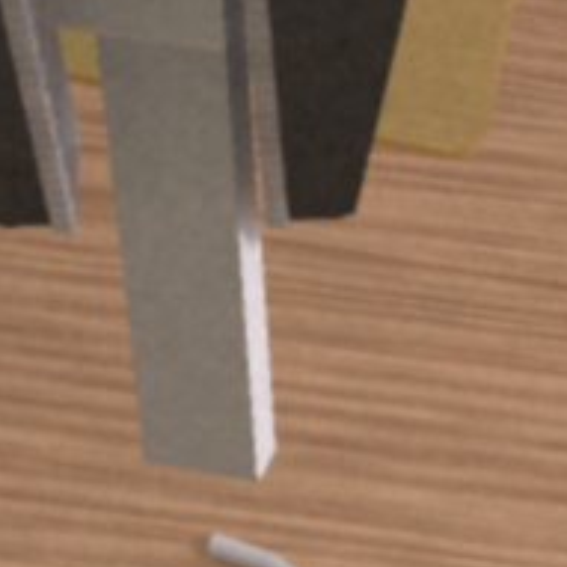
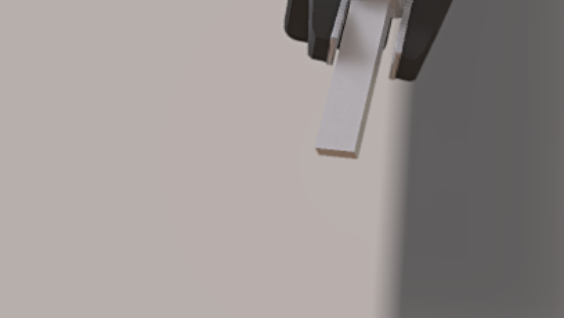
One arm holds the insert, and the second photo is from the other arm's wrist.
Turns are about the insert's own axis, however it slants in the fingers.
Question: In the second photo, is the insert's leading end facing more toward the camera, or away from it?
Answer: Toward
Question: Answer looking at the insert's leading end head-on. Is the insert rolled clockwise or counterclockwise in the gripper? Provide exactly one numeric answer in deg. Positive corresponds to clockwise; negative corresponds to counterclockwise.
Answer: -18
